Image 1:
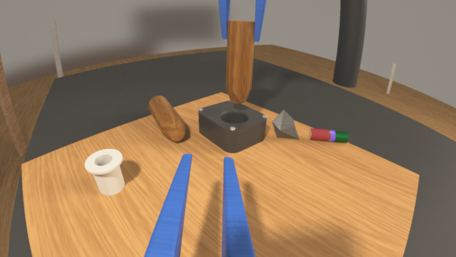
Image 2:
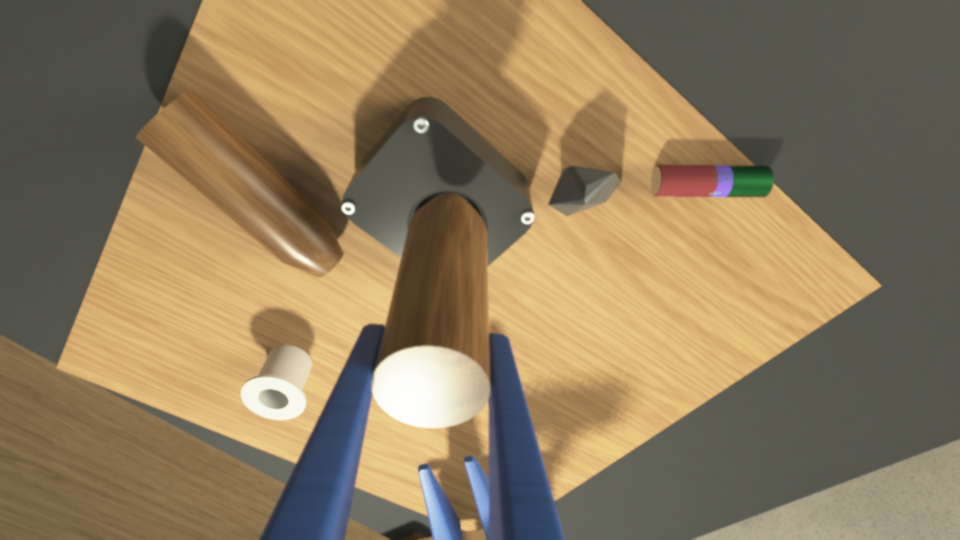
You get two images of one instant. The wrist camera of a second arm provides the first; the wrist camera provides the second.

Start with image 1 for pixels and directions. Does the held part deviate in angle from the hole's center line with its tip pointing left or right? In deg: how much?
0 degrees
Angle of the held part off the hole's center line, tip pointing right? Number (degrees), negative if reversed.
0
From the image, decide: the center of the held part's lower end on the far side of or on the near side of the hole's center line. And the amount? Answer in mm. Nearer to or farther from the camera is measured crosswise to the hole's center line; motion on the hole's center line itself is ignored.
13.6 mm to the far side
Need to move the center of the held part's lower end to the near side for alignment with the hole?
Yes
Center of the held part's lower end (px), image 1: (237, 101)
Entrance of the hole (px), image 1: (234, 116)
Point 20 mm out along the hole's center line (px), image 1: (235, 100)
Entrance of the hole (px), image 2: (447, 226)
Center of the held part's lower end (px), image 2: (449, 212)
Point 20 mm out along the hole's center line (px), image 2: (444, 251)
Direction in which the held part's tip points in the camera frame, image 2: [0.00, -0.57, 0.82]
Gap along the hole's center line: 13.5 mm
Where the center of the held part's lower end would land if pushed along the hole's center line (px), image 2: (451, 197)
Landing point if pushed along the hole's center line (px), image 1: (237, 111)
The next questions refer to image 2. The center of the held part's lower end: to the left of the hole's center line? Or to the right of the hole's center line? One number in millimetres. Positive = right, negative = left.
0.4
